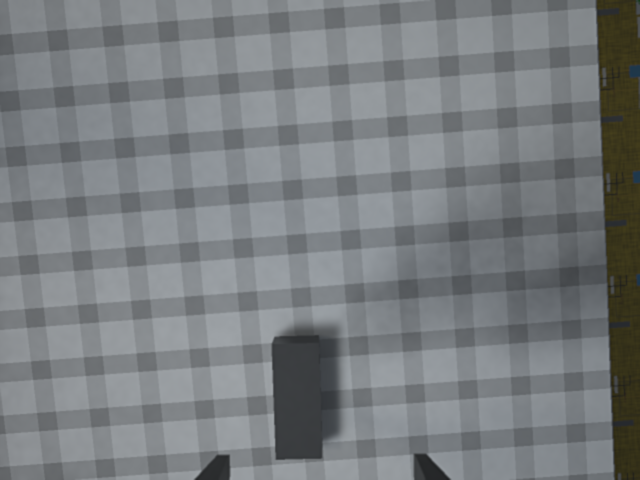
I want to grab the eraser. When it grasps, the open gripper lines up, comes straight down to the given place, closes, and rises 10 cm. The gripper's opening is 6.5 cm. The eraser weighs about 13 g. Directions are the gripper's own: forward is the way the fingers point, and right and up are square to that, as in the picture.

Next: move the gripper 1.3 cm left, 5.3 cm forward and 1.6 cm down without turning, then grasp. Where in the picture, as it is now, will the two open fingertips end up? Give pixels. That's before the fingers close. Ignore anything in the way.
(230, 428) and (361, 427)

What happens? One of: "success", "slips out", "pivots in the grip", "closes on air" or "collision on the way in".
success
